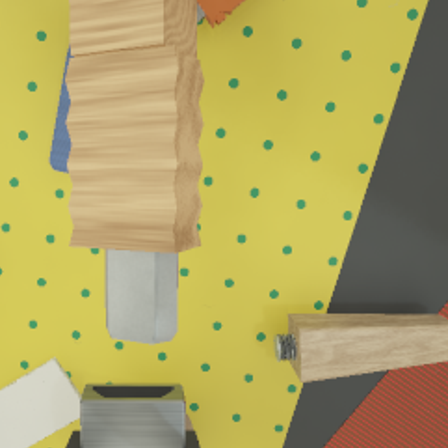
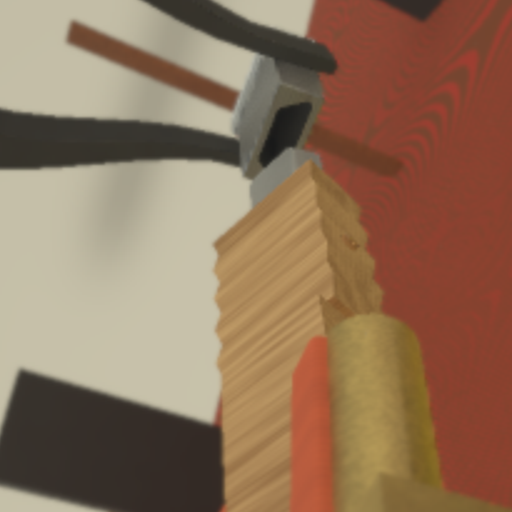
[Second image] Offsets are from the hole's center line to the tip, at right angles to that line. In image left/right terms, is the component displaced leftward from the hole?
Yes
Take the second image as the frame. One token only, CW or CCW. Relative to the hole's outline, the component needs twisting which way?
CCW
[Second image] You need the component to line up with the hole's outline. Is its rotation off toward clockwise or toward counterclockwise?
It's off toward clockwise.
